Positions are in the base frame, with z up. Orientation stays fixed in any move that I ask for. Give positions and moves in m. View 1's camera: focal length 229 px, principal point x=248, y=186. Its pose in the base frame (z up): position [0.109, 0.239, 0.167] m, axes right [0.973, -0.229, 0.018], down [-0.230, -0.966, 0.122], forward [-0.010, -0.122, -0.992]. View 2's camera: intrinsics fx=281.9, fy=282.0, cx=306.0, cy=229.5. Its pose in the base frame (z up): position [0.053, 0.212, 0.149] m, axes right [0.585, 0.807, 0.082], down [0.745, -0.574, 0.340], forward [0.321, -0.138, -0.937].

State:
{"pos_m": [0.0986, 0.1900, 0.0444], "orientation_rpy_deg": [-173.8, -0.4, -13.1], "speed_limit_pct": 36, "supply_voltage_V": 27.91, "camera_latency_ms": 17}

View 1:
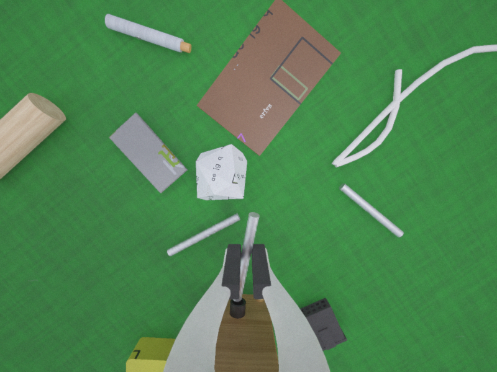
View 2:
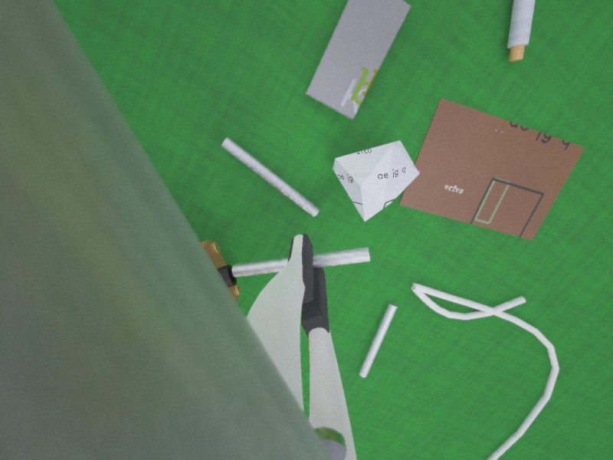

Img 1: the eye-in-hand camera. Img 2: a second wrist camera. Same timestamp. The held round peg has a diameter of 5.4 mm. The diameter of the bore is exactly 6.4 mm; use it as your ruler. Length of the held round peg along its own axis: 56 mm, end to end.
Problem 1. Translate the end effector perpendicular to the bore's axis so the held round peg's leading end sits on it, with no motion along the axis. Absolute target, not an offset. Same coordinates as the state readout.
[0.0994, 0.1898, 0.0454]
